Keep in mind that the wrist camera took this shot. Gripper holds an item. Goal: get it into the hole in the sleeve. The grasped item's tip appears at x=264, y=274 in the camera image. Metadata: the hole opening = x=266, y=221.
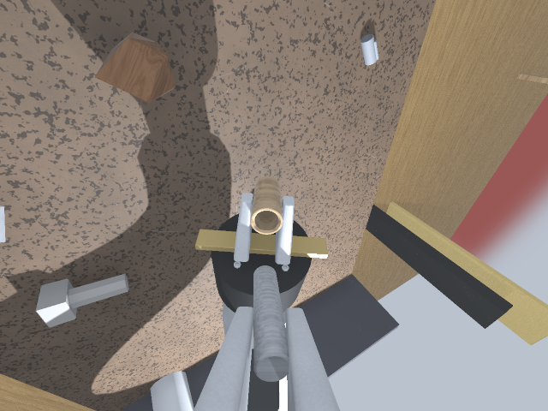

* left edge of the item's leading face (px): x=254, y=275
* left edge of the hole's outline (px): x=254, y=221
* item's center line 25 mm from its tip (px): x=267, y=308
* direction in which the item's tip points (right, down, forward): [-0.09, -0.28, 0.96]
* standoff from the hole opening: 24.4 mm
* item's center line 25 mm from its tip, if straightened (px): x=263, y=319
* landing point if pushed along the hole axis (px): x=265, y=244
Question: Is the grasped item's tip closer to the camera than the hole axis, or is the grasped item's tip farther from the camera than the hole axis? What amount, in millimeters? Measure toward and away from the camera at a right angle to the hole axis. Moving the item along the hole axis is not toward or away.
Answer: 16.2 mm farther
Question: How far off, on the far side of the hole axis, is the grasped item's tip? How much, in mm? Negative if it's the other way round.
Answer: 16.2
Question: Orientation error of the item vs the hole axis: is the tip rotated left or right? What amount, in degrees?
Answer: 3.8 degrees left
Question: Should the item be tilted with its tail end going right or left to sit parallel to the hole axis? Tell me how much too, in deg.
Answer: 3.8 degrees left
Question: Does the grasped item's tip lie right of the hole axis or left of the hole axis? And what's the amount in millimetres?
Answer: 0.1 mm left
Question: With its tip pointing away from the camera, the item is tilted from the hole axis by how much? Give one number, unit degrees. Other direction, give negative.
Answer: 14.6
